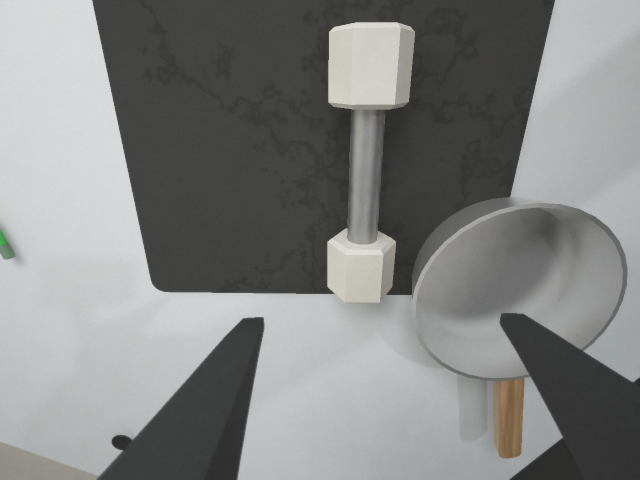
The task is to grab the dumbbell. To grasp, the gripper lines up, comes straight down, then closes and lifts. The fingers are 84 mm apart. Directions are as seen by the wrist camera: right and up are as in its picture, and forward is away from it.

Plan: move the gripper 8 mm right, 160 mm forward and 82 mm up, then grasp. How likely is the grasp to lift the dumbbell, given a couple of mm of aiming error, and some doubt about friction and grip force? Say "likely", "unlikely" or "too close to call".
likely

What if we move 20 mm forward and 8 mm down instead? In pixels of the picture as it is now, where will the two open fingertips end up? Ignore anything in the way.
(272, 329) and (477, 326)

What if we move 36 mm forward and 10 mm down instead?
(276, 325) and (461, 322)

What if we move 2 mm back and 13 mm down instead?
(263, 358) and (502, 354)

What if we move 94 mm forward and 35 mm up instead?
(287, 231) and (424, 228)

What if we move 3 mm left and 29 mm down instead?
(256, 401) and (492, 398)

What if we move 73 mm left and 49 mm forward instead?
(131, 299) and (302, 296)

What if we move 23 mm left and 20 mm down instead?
(200, 376) and (435, 373)
